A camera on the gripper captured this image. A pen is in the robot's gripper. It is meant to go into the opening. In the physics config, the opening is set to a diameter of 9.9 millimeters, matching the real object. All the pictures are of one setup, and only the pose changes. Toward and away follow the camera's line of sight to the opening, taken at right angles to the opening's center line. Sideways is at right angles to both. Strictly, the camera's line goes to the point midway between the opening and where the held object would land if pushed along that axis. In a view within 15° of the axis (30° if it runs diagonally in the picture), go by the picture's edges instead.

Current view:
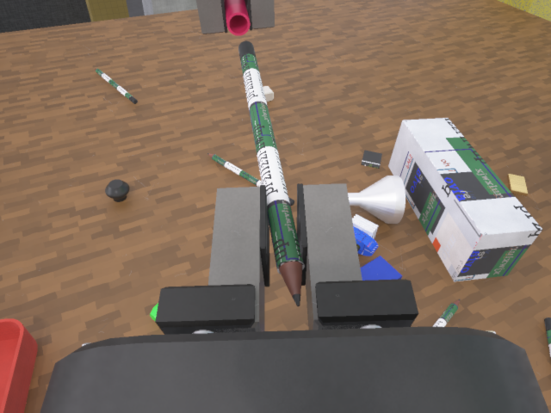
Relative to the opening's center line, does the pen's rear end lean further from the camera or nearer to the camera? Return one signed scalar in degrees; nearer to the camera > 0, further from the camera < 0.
0
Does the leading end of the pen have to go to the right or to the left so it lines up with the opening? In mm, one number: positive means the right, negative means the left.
-1.4
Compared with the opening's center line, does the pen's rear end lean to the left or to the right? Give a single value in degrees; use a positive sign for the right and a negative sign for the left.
0
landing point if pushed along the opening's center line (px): (241, 23)
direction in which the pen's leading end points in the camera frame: [-0.14, -0.73, 0.66]

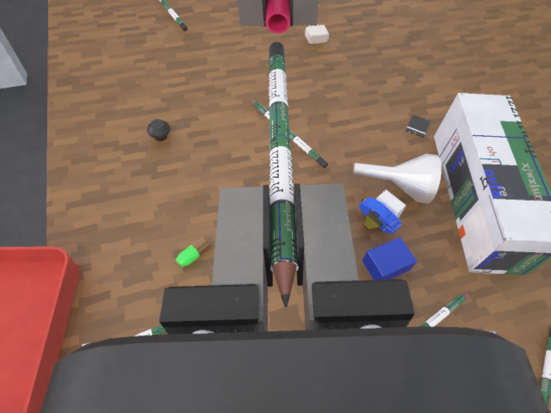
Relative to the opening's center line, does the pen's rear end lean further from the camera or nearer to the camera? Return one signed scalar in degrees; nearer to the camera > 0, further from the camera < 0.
13
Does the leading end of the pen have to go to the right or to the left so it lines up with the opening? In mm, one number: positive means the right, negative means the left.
0.0
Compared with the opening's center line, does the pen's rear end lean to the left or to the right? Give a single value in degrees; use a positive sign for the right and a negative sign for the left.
2
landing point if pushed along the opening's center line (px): (277, 26)
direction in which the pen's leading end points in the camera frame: [-0.01, -0.73, 0.68]

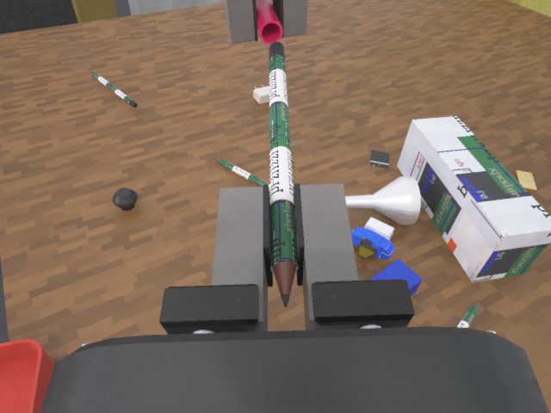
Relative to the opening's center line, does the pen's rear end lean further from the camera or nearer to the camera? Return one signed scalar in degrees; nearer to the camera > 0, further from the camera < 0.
4
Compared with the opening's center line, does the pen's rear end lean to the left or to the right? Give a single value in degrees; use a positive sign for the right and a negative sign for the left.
-9
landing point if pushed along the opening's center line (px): (271, 35)
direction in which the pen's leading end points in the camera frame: [-0.01, -0.73, 0.68]

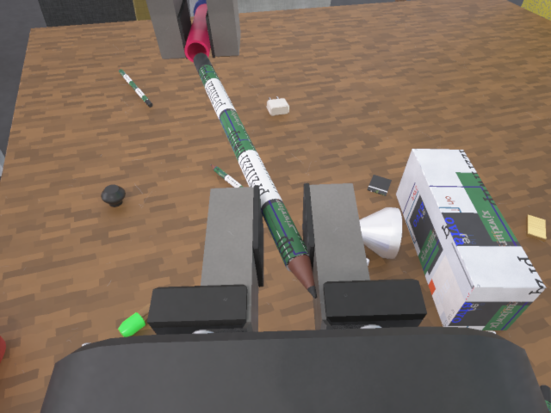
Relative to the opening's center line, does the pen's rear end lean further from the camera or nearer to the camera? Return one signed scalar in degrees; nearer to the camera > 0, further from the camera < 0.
8
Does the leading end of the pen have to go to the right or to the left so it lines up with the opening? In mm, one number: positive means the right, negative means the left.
-2.5
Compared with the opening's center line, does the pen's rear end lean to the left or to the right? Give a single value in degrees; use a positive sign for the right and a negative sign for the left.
17
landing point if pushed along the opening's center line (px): (202, 50)
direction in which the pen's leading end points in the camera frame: [-0.33, -0.67, 0.66]

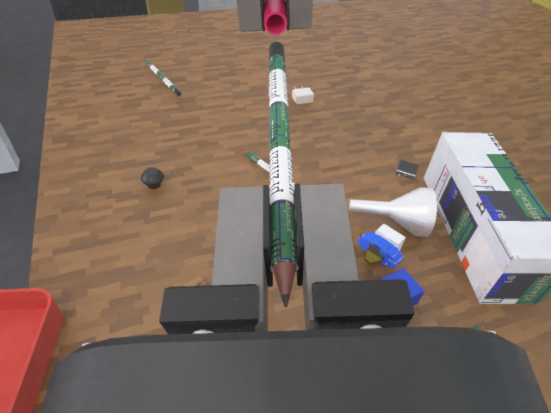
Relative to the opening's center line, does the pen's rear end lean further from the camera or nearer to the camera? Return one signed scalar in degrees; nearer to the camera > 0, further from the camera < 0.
0
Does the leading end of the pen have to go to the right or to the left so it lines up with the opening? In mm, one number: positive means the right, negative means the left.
0.0
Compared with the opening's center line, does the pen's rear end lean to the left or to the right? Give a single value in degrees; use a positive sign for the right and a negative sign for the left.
0
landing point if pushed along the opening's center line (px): (275, 23)
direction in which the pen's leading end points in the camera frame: [-0.01, -0.73, 0.68]

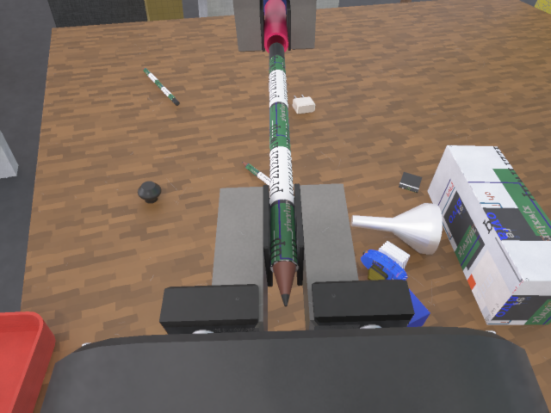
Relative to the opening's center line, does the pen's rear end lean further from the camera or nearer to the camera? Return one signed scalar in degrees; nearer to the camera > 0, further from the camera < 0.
0
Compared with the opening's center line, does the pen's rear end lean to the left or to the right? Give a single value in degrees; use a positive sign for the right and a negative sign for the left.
0
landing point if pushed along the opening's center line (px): (276, 40)
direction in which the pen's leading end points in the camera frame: [-0.01, -0.73, 0.68]

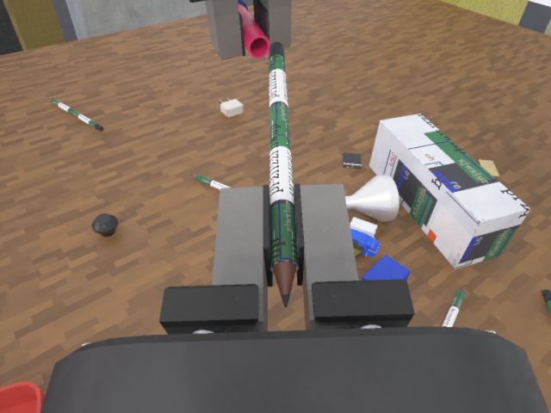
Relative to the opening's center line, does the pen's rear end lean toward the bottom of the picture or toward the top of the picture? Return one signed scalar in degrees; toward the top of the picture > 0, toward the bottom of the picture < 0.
-1
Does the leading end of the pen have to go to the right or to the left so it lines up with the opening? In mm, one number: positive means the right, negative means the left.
-4.1
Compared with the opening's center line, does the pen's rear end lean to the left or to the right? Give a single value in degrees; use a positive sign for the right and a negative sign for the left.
-18
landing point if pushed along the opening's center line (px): (266, 34)
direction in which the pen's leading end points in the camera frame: [-0.01, -0.73, 0.68]

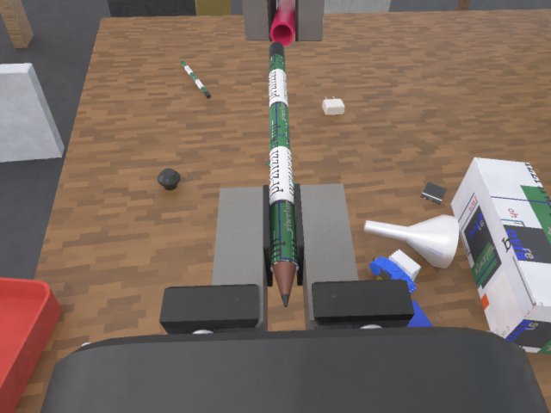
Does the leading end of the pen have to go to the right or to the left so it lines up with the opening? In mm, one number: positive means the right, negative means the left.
1.1
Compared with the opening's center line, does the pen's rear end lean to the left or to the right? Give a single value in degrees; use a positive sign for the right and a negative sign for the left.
7
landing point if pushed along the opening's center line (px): (279, 37)
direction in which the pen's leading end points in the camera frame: [-0.01, -0.73, 0.68]
